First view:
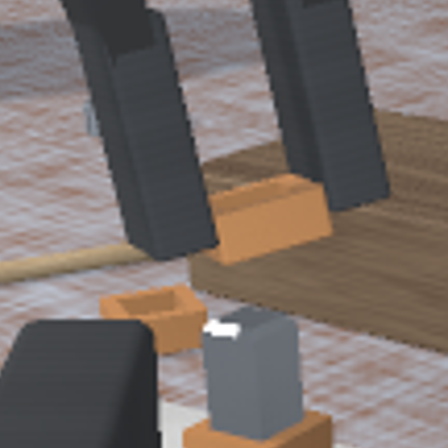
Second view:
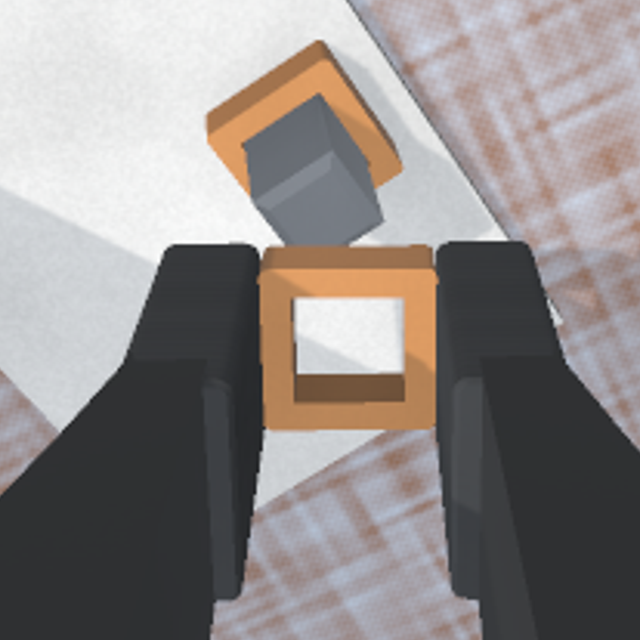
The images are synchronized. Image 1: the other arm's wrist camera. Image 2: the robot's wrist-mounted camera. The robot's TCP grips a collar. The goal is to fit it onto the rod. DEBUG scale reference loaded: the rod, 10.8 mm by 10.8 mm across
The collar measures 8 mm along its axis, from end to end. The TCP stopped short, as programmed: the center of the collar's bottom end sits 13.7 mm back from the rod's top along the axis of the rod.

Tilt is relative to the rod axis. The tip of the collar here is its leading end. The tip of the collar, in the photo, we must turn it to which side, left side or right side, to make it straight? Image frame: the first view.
left

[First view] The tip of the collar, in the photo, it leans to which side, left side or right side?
right

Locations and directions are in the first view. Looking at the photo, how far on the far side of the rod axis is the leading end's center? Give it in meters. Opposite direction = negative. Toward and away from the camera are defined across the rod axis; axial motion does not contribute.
-0.0054

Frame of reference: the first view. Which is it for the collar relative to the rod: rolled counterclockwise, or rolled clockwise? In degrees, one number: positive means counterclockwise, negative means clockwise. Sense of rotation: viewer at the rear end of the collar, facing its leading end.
-32.7

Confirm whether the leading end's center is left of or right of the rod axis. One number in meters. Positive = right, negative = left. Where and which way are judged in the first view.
0.0034

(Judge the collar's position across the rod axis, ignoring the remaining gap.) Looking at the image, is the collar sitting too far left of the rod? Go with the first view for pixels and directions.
No

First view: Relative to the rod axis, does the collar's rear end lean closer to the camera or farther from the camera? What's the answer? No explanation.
farther
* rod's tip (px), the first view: [248, 317]
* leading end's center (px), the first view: [264, 242]
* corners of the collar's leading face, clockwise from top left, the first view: [194, 250], [300, 219], [335, 234], [225, 266]
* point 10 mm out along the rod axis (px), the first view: [243, 256]
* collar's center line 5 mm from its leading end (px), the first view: [256, 211]
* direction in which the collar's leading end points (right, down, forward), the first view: [0.21, 0.93, 0.31]
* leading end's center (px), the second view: [349, 323]
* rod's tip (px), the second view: [320, 217]
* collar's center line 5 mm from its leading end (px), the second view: [349, 341]
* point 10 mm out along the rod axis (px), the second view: [328, 257]
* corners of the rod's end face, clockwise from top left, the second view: [269, 210], [330, 170], [370, 224], [310, 263]
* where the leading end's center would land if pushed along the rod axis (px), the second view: [336, 265]
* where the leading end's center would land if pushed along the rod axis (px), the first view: [270, 327]
